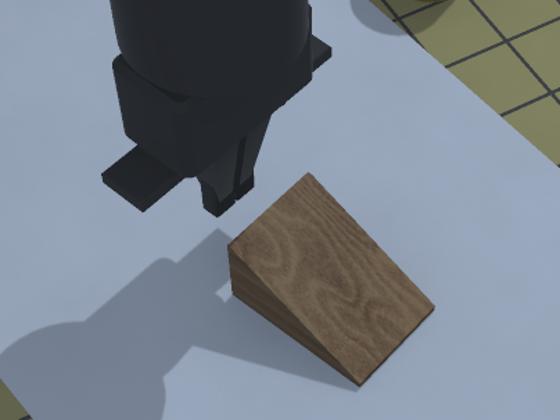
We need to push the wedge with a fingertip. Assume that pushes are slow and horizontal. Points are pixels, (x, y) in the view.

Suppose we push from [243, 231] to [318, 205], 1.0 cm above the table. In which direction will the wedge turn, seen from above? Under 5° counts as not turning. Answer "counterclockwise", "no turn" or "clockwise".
clockwise
